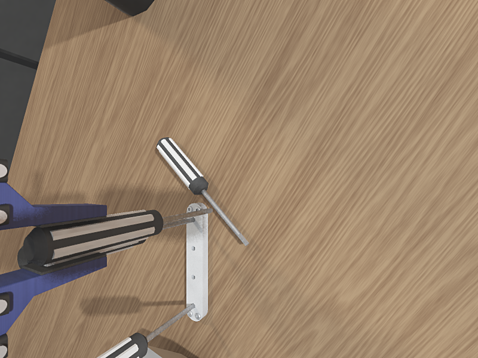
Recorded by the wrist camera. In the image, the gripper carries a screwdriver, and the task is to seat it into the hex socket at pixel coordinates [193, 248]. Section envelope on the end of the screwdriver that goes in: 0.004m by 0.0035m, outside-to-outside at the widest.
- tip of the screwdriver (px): (211, 210)
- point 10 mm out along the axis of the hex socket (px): (185, 251)
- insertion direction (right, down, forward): [0.47, 0.00, 0.88]
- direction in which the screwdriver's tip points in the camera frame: [0.47, -0.01, 0.88]
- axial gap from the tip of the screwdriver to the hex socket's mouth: 0.02 cm
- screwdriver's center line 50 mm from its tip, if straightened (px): (167, 219)
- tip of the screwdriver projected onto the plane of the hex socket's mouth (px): (211, 210)

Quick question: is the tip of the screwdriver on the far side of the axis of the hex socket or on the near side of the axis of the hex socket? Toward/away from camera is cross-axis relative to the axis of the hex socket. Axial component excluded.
near side

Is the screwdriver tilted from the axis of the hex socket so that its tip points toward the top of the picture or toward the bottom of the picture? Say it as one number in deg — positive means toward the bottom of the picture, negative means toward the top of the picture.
0

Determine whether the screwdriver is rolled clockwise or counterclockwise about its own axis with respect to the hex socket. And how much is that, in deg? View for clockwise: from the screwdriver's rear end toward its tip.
Hard to tell from this view: probably between 56° clockwise and 10° counterclockwise. A closer look or another angle would help.

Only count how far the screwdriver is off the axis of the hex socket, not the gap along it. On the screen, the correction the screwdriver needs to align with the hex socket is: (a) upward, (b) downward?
(b) downward

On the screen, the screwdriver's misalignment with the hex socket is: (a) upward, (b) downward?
(a) upward
